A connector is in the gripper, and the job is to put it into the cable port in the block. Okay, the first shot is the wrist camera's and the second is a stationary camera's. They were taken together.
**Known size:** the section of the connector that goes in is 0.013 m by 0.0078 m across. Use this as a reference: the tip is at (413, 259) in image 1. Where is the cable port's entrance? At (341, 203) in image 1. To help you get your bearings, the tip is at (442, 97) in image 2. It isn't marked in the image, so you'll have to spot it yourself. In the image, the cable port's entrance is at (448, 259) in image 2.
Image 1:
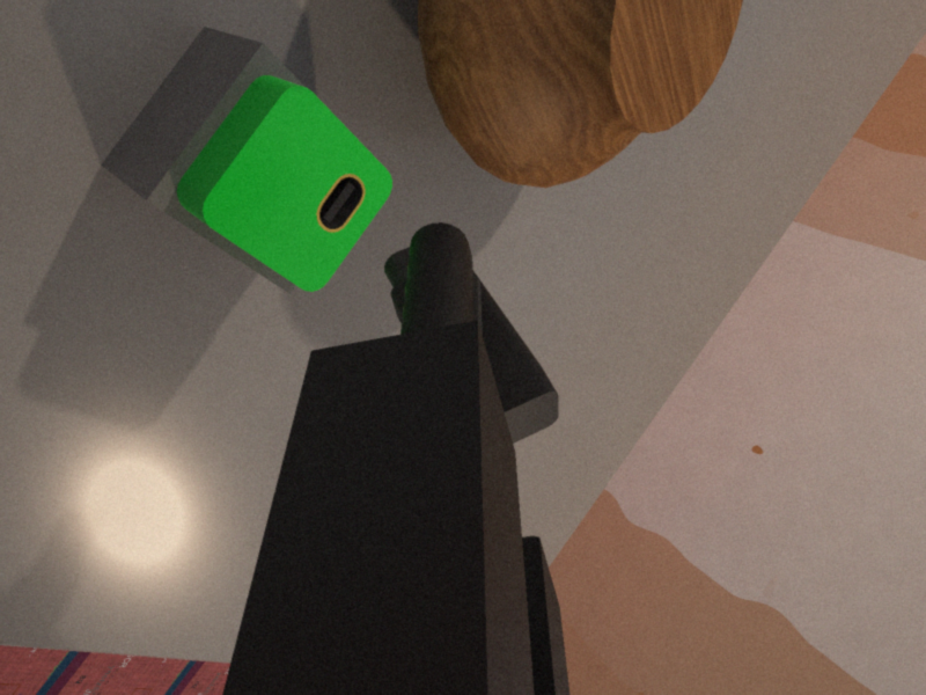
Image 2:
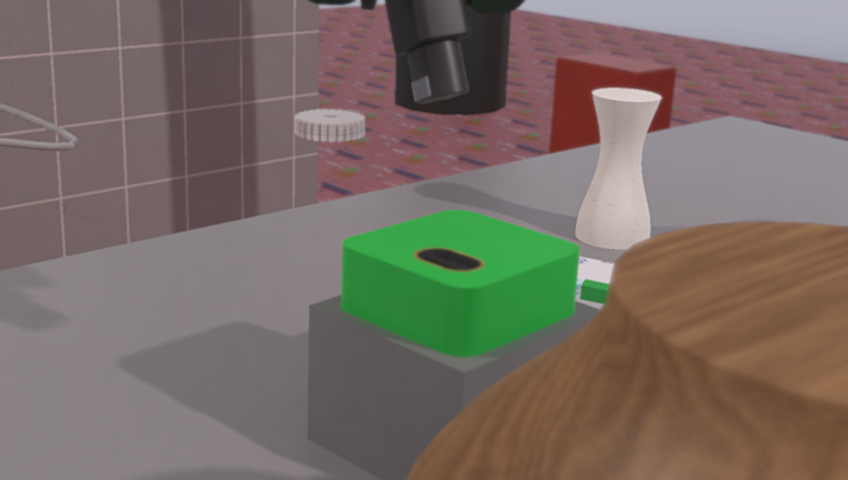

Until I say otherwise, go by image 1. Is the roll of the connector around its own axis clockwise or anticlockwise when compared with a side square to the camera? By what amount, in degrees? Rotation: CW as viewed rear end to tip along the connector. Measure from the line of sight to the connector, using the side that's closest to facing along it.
Clockwise, 14 deg
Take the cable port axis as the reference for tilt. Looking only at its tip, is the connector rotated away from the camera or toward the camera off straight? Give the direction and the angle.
Away from the camera, 5°
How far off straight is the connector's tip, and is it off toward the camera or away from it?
5°, away from the camera
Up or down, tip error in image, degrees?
Up 20°
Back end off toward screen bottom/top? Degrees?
Toward screen bottom, 20°
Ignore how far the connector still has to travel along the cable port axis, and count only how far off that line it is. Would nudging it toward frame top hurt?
No
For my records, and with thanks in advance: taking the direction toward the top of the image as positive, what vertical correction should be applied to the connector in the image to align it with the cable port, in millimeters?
+3.4 mm
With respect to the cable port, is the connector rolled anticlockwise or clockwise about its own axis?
Clockwise
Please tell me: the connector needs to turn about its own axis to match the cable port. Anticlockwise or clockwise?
Anticlockwise
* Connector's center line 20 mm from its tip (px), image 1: (452, 322)
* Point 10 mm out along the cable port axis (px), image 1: (365, 216)
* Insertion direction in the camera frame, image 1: [-0.66, -0.42, 0.62]
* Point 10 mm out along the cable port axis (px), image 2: (451, 209)
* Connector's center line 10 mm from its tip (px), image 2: (432, 44)
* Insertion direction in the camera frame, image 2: [-0.04, 0.95, 0.32]
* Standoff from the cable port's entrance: 30.7 mm
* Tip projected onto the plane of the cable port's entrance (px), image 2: (435, 254)
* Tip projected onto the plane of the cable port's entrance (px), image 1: (333, 215)
